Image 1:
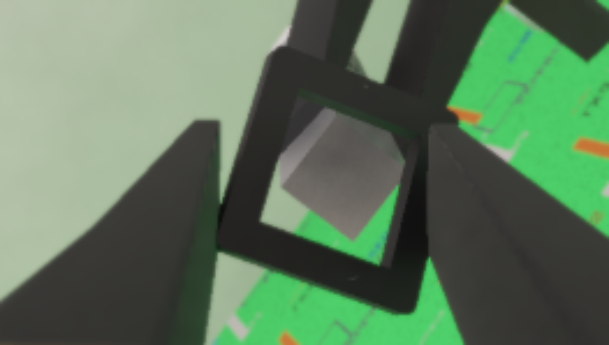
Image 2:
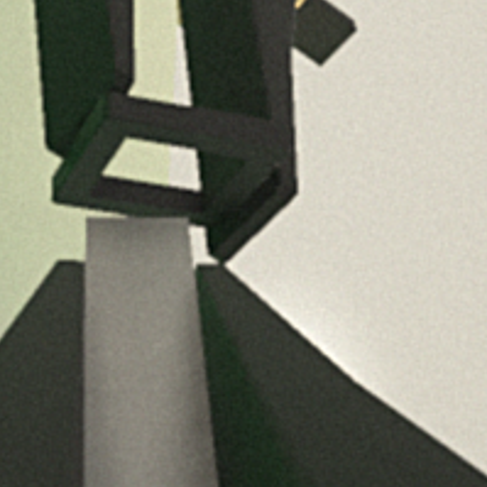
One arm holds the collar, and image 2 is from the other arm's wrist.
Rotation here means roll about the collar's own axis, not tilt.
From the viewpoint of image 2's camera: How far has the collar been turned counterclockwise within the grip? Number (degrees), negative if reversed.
+16
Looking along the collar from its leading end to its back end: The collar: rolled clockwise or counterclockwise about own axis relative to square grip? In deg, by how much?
16 degrees counterclockwise
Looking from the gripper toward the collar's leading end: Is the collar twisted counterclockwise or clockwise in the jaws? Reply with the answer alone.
clockwise
